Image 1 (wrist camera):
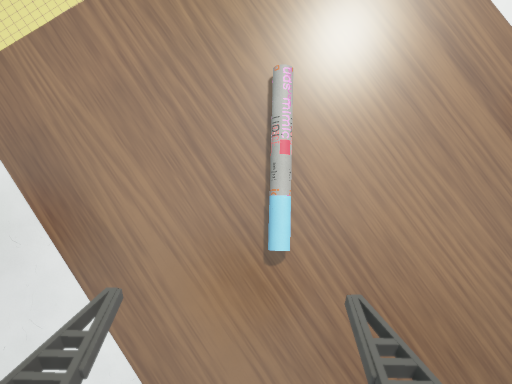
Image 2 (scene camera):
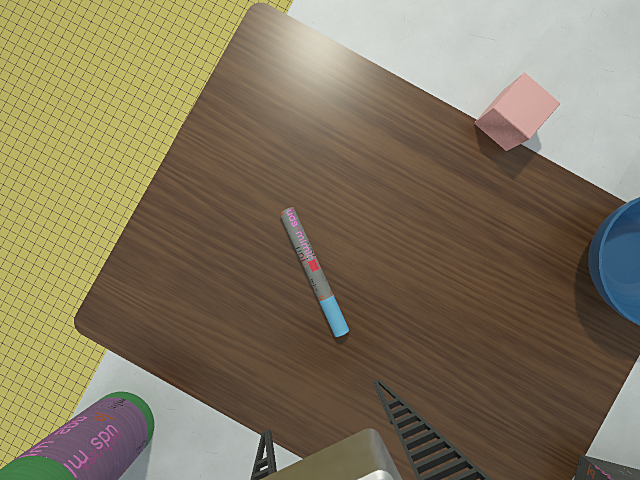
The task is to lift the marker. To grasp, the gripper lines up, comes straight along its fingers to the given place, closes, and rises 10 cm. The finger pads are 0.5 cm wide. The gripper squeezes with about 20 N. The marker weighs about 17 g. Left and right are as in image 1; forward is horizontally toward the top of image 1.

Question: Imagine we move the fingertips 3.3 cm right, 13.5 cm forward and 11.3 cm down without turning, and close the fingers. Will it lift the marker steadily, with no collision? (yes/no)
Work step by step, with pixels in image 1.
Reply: Open fingertips: [235, 69] and [340, 73]
Their height above the table: 2.8 cm
Way in: clear.
Between the pads: nothing. They close 1.4 cm short of it.
Answer: no
